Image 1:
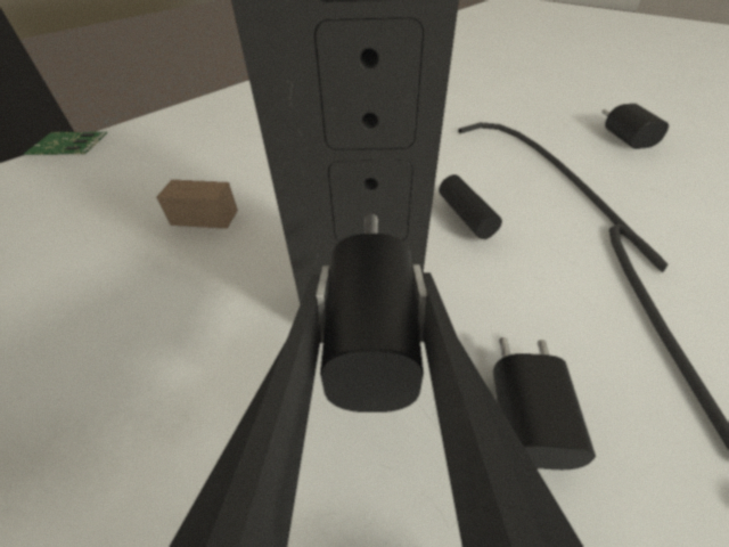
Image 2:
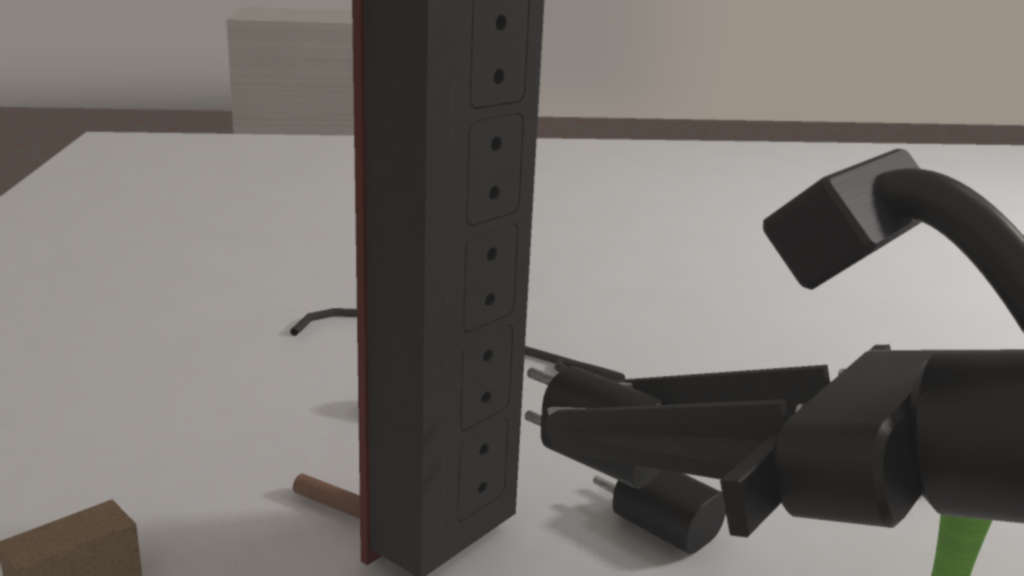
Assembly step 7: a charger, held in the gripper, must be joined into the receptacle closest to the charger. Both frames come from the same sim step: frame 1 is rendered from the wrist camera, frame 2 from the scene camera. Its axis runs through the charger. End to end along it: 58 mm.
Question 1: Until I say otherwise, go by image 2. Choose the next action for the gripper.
It's lined up and straight, so slide it straight in.
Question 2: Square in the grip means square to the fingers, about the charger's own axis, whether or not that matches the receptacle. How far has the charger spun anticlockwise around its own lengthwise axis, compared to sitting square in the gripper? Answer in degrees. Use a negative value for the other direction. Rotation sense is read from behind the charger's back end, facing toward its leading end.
0
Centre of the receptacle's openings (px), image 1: (370, 205)
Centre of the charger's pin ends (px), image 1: (371, 239)
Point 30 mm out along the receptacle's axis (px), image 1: (371, 256)
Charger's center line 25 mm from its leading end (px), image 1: (371, 290)
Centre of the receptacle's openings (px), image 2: (487, 377)
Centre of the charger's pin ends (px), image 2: (528, 393)
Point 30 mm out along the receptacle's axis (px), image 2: (545, 401)
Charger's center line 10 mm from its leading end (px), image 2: (548, 401)
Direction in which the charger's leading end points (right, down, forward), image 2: [-0.77, -0.26, 0.58]
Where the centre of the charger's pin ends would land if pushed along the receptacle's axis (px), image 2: (487, 376)
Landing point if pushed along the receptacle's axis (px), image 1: (370, 204)
